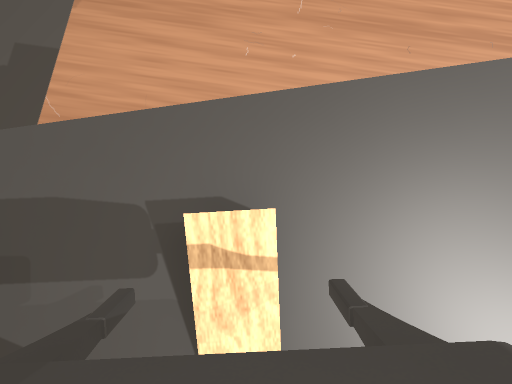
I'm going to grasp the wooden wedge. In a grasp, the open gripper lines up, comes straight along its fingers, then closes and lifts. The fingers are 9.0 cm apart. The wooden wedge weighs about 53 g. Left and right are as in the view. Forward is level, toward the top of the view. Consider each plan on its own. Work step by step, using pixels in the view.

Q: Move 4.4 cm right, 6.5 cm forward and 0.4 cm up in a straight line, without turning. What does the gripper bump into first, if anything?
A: Path of the gripper's tip: [232, 291] to [322, 154]
Height above the table: 5.5 cm to 5.9 cm
Nothing is in the way.
Answer: Nothing

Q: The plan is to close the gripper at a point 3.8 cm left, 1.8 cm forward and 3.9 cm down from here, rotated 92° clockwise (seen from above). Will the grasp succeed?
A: Open fingertips: [177, 179] and [169, 333]
Their height above the table: 1.6 cm
Way in: clear.
Between the pads: nothing. They close 0.8 cm to the side of it.
Answer: No.
